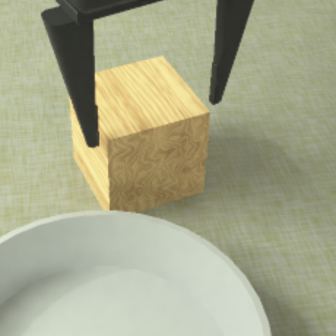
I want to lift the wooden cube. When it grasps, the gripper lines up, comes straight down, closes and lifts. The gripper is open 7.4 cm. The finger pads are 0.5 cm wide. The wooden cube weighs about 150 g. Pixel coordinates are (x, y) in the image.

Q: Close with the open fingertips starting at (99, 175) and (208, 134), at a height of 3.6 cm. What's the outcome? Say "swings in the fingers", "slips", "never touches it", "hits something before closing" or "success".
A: success
